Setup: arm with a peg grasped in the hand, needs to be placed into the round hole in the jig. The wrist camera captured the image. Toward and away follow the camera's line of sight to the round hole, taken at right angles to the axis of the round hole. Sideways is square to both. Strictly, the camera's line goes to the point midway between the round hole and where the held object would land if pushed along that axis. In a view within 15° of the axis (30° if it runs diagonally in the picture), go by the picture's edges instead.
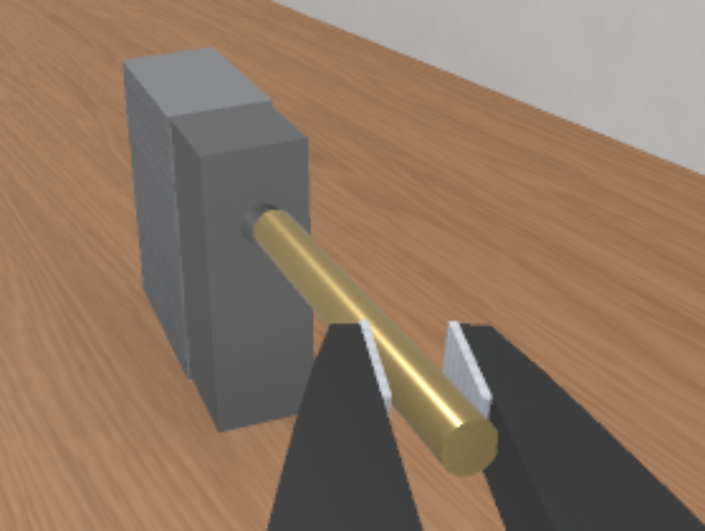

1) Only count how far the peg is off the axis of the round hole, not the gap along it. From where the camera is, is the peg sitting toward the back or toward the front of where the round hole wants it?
front
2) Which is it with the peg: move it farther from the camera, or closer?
Move it farther from the camera, 4.5 mm.
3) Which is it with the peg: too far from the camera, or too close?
Too close to the camera, 4.5 mm.
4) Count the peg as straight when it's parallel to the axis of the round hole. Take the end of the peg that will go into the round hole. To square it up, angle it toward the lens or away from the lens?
Toward the lens
